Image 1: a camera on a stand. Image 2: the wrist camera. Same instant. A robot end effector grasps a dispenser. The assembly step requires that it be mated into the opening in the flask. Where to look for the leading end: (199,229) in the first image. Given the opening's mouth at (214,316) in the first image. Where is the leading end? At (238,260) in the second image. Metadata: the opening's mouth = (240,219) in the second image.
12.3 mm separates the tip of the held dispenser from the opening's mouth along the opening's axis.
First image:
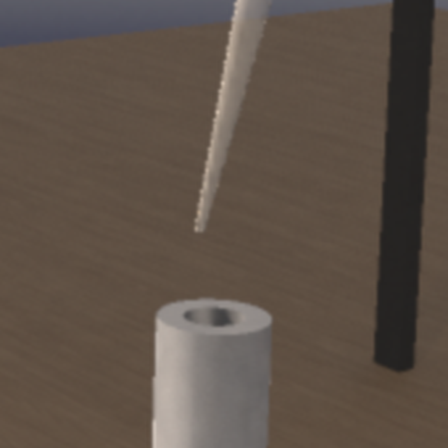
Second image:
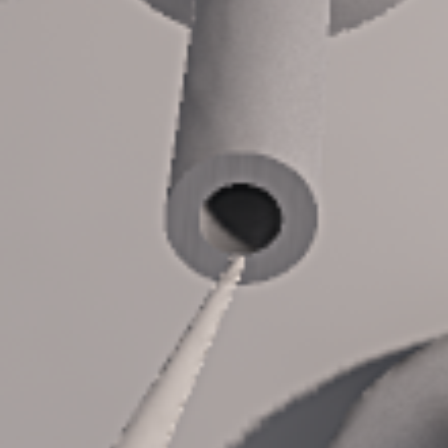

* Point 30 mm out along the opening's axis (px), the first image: (222,94)
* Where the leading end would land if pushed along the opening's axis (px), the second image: (244,193)
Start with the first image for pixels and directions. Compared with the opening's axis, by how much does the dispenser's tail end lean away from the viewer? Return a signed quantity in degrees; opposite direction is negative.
-8
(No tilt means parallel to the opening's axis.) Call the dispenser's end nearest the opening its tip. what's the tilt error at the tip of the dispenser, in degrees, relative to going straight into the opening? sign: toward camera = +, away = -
-8°
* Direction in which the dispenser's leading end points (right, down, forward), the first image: [-0.17, 0.91, 0.37]
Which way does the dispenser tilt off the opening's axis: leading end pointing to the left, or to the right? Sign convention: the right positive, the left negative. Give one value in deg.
-10
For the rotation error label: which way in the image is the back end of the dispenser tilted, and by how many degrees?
Right, 10°
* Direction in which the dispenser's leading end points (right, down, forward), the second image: [0.40, -0.65, 0.65]
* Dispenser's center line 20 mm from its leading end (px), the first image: (233,88)
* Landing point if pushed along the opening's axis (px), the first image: (196,320)
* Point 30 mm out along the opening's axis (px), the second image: (223,393)
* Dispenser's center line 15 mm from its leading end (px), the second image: (191,348)
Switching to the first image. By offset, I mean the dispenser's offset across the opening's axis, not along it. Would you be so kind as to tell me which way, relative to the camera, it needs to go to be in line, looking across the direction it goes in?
Away from the camera
